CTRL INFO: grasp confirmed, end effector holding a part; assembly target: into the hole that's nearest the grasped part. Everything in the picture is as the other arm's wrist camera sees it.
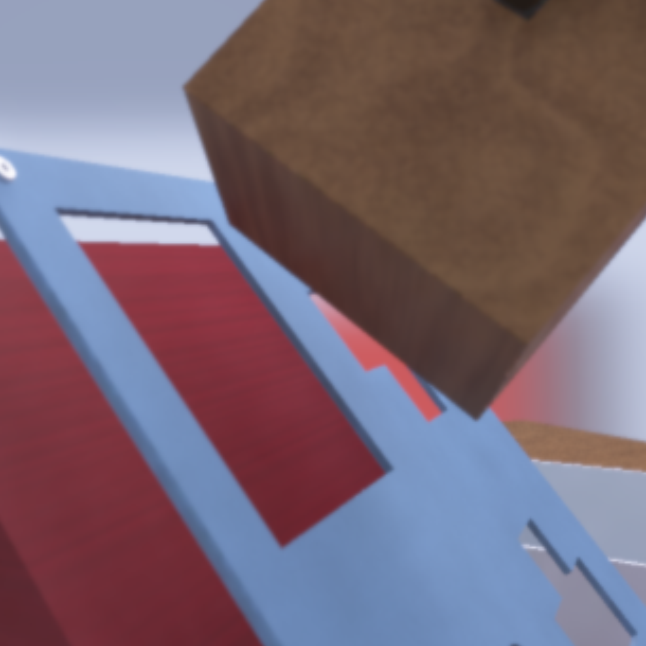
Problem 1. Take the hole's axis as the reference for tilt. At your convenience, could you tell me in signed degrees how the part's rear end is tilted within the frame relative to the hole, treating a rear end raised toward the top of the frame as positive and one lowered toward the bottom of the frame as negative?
+10°

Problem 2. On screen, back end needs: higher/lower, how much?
Lower, 10°

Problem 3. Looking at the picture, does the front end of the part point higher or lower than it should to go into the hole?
lower

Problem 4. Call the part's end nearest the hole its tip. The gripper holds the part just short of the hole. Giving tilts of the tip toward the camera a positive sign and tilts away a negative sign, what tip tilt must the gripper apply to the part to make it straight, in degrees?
-27°

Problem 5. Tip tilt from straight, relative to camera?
27° toward the camera.

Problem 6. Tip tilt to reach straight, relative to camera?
27° away from the camera.
